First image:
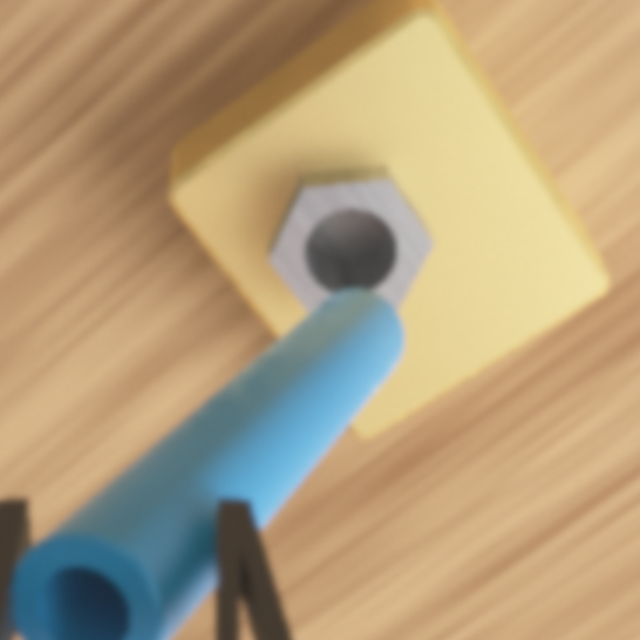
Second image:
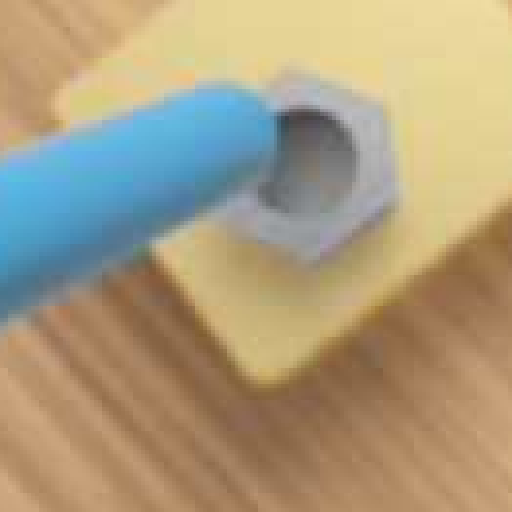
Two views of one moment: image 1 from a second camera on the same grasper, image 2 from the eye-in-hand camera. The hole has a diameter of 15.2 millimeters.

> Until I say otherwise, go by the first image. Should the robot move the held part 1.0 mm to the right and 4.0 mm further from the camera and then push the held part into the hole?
No. Swing the held part's back end 14° to the right and 15° further from the camera, pivoting on its tip. Then make that move, and push it straight in.
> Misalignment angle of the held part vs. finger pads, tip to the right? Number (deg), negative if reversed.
+16
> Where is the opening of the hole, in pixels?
(351, 252)
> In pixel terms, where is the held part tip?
(356, 337)
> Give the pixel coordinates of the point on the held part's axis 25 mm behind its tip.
(313, 380)
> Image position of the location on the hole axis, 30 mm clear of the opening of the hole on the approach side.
(363, 334)
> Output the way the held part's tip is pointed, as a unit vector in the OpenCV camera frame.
[0.28, -0.34, 0.90]
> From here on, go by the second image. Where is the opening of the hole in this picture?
(301, 162)
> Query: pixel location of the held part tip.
(220, 138)
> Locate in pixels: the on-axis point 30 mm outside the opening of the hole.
(266, 133)
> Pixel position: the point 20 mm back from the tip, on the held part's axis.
(147, 171)
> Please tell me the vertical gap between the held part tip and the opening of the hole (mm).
38.7
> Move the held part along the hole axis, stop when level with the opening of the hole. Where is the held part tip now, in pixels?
(273, 175)
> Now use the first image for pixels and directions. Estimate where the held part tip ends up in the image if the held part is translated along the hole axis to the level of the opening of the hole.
(341, 230)
